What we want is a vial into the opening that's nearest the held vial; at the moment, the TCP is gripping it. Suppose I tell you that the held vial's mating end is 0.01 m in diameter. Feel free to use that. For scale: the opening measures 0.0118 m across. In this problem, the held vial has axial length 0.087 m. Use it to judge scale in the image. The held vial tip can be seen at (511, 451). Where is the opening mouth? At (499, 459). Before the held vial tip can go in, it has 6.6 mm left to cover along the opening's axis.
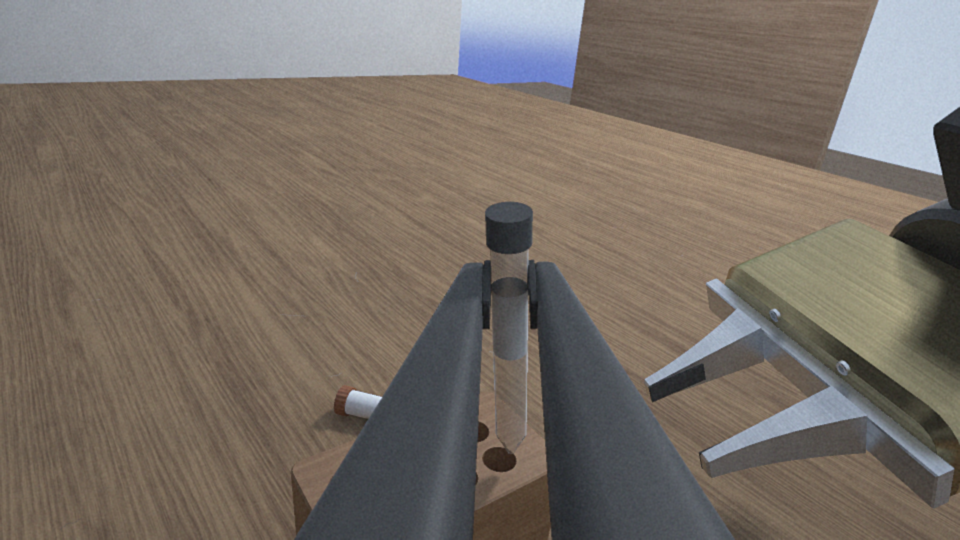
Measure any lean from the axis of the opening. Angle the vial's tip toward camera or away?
toward
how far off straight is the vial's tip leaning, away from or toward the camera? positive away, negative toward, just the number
+7°
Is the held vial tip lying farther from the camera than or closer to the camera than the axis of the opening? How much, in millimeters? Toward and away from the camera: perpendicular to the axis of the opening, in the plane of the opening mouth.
closer, 2 mm
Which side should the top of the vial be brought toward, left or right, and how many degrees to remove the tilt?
Right, 6°
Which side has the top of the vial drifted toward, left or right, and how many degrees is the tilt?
Left, 6°
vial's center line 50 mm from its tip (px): (510, 330)
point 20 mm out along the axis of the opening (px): (505, 412)
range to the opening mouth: 20.7 cm
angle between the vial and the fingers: 90°
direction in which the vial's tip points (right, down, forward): [0.04, 0.85, 0.52]
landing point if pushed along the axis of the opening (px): (509, 465)
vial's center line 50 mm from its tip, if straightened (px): (528, 320)
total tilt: 9°
